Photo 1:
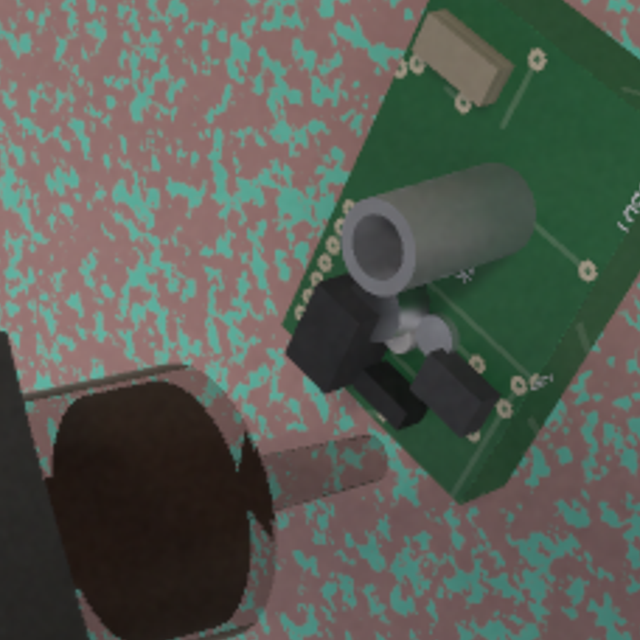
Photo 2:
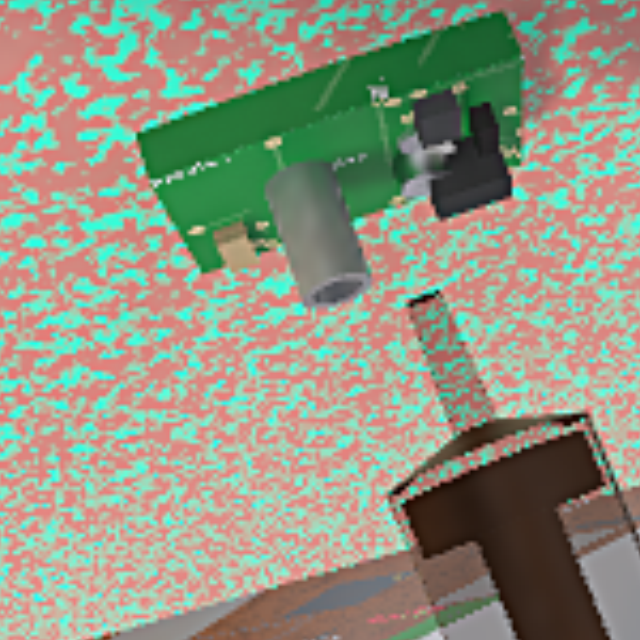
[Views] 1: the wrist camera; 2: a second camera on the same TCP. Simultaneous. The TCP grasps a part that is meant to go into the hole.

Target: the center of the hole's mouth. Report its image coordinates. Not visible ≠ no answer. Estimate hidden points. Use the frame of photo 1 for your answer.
[377, 247]
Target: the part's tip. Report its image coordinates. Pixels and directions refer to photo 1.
[373, 457]
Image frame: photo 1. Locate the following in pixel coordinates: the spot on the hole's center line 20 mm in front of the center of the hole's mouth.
[208, 301]
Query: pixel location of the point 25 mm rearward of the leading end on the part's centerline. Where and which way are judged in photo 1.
[116, 520]
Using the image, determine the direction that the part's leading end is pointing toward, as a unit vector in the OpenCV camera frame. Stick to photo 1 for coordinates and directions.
[0.90, -0.21, 0.38]
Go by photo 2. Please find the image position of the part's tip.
[423, 298]
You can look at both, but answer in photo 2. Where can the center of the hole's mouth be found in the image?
[337, 291]
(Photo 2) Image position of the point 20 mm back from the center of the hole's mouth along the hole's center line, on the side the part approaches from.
[391, 445]
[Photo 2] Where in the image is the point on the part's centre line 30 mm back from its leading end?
[532, 564]
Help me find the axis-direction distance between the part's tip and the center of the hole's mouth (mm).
10.2 mm
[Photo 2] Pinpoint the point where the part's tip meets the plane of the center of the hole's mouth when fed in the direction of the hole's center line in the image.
[393, 216]
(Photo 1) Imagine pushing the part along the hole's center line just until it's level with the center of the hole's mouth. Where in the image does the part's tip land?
[455, 424]
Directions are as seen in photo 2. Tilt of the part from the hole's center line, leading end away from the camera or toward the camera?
Toward
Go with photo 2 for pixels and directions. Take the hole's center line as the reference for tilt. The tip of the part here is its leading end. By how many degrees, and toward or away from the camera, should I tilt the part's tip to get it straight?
9 degrees, away from the camera.
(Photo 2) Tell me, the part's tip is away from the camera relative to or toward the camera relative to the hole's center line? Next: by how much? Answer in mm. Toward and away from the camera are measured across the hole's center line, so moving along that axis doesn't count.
Toward, 14.6 mm
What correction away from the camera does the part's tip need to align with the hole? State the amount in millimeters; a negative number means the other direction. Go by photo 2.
14.6
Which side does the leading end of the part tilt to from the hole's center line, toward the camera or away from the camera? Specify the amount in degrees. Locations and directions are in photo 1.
Toward, 7°
